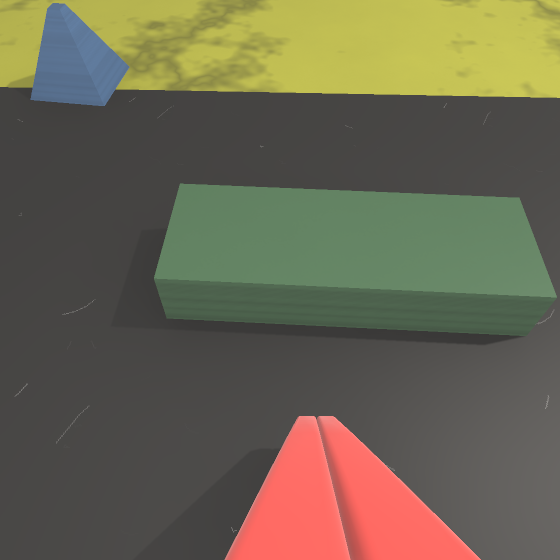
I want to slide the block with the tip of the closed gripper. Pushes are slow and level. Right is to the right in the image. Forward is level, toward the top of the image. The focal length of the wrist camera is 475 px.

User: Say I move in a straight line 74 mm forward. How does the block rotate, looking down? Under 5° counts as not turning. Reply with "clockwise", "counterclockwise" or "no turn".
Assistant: clockwise

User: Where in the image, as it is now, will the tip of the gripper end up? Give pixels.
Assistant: (305, 229)

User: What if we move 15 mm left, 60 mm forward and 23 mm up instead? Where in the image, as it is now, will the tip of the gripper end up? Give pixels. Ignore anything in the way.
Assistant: (261, 208)
